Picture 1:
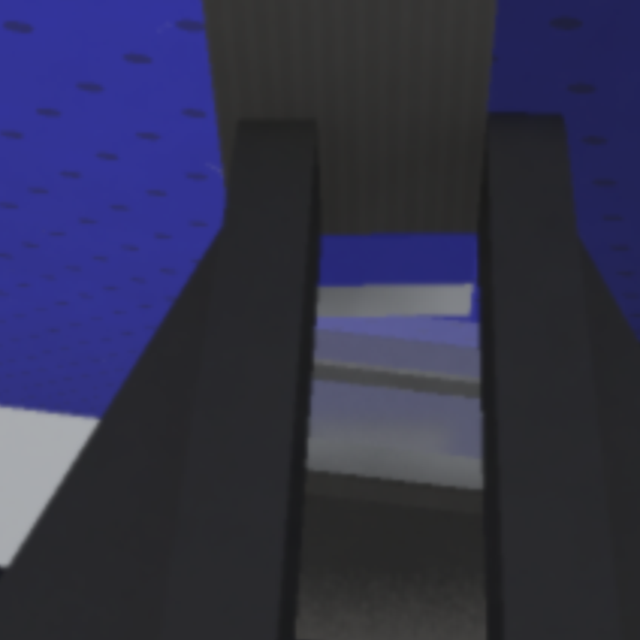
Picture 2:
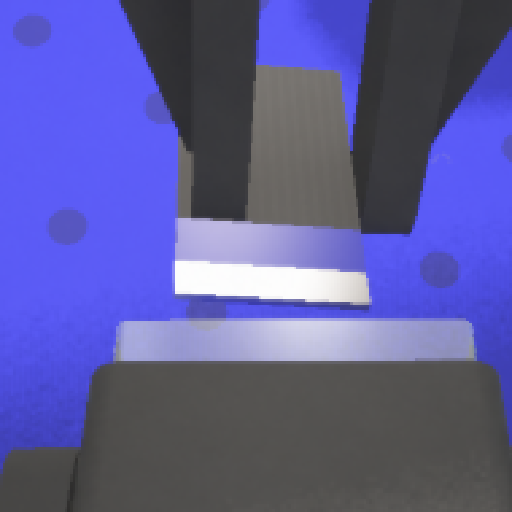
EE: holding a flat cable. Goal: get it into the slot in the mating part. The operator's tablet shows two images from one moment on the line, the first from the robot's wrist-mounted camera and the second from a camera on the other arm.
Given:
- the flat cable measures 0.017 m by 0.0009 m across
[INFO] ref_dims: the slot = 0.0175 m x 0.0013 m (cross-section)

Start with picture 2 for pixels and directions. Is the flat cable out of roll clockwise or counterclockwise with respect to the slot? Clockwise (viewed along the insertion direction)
Counterclockwise
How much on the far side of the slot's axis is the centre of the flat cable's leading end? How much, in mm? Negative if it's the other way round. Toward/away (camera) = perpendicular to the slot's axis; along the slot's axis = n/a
0
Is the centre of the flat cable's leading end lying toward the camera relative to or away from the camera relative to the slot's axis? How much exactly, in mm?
0 mm
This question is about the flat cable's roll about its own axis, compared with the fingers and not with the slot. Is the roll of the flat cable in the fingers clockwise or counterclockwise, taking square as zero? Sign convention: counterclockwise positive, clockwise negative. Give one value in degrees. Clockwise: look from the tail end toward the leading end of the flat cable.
2
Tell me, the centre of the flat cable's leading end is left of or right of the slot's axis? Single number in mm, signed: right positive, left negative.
-2
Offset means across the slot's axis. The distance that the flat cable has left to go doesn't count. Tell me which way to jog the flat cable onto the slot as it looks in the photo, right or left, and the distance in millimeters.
Right, 2 millimeters
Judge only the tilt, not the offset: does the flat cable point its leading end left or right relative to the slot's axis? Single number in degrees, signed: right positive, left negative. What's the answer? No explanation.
3
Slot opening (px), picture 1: (374, 376)
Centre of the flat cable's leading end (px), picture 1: (355, 311)
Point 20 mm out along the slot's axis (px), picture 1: (387, 225)
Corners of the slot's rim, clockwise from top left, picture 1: (265, 355), (486, 381), (485, 396), (263, 370)
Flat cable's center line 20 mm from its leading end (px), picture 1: (352, 139)
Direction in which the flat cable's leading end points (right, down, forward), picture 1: [-0.02, 0.70, 0.72]
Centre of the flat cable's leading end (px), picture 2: (272, 301)
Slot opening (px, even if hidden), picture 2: (295, 372)
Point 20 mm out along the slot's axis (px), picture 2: (294, 217)
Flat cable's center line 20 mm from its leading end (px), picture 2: (265, 162)
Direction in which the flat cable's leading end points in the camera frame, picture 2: [0.05, 0.73, -0.68]
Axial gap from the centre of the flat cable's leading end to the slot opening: 9 mm
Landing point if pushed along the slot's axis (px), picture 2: (271, 373)
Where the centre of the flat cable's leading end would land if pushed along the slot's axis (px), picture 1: (351, 372)
